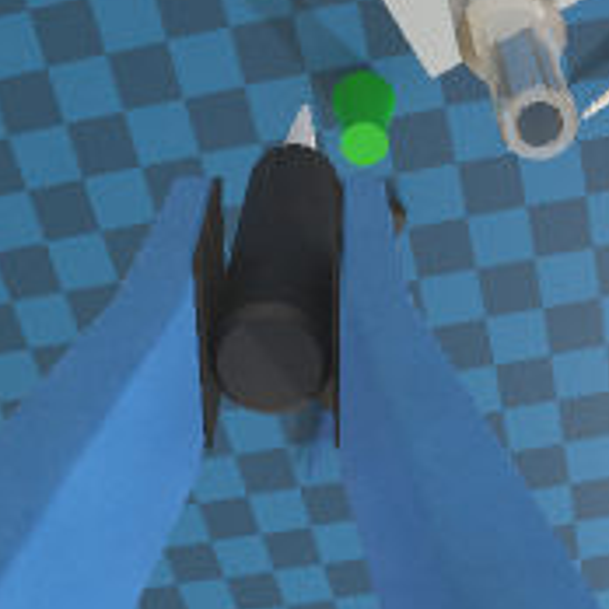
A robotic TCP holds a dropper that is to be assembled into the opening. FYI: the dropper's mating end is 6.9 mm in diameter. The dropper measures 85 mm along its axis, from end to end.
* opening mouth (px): (539, 124)
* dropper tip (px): (305, 109)
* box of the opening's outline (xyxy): [515, 102, 563, 146]
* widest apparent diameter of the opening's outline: 49 px
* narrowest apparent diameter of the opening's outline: 44 px
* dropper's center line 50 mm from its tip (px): (288, 227)
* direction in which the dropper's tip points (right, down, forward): [0.00, -0.40, 0.92]
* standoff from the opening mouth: 0.2 mm
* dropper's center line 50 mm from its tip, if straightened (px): (290, 273)
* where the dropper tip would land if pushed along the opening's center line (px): (305, 108)
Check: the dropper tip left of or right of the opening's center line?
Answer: left
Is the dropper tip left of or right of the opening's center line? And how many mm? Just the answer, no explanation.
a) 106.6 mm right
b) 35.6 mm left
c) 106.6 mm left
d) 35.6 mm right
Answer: b
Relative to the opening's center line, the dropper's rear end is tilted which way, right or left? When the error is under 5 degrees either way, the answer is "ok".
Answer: ok
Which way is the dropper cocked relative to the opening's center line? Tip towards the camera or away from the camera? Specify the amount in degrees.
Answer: away, 6.9 degrees
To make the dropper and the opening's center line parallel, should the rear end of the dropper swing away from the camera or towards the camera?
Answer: away
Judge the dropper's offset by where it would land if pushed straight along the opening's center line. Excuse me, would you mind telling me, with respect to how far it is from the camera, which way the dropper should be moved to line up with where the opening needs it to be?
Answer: Farther from the camera
